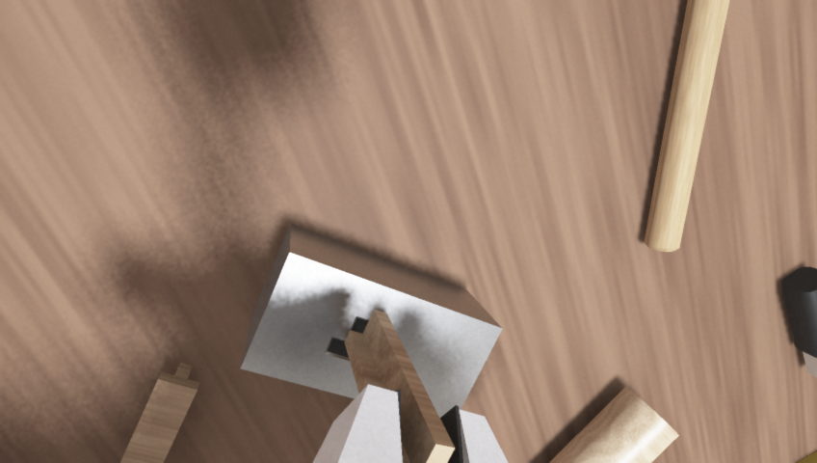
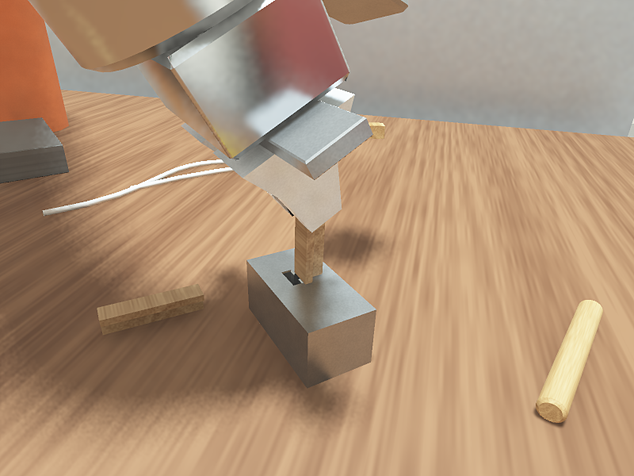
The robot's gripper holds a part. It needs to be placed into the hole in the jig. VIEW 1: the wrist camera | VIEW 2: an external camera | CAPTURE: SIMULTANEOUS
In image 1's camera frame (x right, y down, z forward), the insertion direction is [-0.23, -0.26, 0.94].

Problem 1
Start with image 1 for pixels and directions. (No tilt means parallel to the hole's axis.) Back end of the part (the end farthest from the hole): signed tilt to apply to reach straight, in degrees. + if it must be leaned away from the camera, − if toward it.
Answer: -3°
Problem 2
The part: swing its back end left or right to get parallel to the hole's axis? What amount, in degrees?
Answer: Left, 2°
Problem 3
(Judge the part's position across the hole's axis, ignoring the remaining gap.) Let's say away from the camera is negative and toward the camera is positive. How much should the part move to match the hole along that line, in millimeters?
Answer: -1.6 mm
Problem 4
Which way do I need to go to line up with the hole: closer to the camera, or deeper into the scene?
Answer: Deeper into the scene.
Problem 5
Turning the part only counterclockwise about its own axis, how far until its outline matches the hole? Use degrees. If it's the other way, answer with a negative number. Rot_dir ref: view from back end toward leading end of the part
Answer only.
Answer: 0
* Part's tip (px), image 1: (372, 329)
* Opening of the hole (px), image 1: (355, 339)
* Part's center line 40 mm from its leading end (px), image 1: (418, 443)
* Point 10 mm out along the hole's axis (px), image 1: (361, 360)
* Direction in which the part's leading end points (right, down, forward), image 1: [-0.27, -0.29, 0.92]
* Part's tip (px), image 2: (310, 274)
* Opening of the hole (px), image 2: (299, 275)
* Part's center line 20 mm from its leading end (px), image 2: (311, 236)
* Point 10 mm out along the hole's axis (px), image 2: (299, 256)
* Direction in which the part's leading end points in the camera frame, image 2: [-0.04, 0.86, 0.51]
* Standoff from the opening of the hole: 0.5 mm
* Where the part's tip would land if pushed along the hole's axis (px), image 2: (310, 275)
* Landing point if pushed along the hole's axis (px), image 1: (371, 328)
